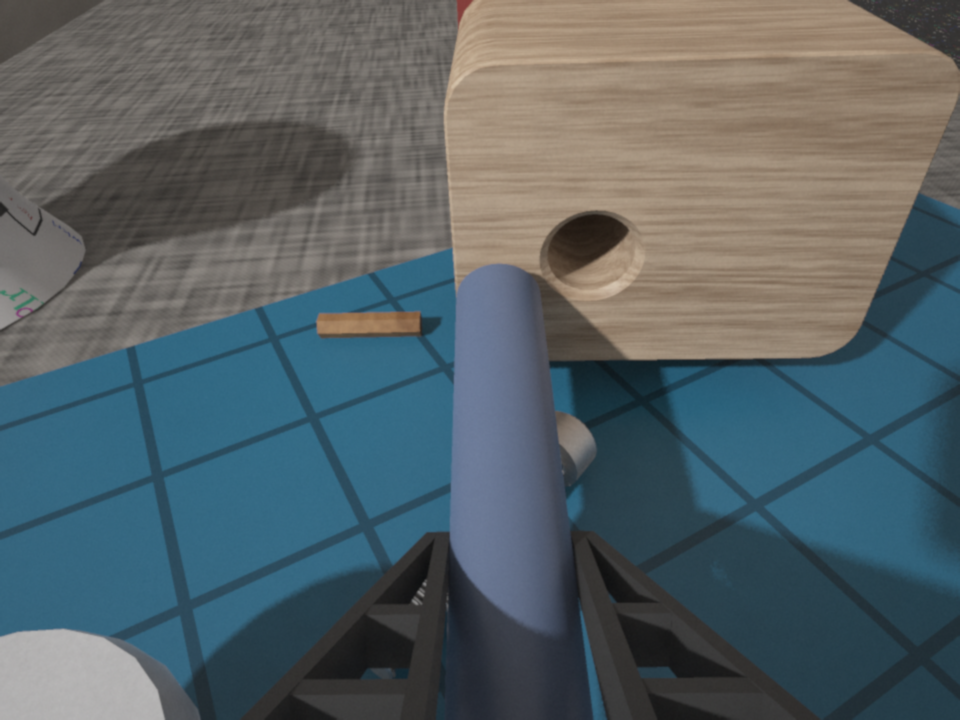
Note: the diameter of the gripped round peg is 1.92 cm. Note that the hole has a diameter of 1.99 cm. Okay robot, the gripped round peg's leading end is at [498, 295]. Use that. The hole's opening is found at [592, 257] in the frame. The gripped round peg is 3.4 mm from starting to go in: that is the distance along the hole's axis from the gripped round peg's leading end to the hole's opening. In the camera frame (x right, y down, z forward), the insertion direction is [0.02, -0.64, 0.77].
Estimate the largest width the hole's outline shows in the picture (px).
90
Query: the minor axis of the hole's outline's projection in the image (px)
74
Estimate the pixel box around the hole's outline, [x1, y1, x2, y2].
[548, 218, 636, 294]
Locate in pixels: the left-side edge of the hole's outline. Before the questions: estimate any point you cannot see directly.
[548, 262]
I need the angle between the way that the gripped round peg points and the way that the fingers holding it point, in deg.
33
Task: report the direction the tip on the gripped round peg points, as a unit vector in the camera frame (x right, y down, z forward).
[-0.01, -0.68, 0.73]
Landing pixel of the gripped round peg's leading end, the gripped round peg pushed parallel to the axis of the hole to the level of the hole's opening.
[498, 287]
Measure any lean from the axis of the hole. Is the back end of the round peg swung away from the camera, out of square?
Yes
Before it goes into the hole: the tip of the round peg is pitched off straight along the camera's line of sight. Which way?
Toward the lens
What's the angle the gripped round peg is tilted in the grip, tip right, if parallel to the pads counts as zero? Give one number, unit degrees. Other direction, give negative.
-1
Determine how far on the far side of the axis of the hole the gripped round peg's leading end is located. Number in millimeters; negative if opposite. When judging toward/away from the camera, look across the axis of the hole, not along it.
5.3
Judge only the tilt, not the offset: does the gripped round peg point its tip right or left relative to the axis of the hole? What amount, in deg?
1° left
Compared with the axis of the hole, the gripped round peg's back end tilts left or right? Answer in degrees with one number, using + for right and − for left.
1
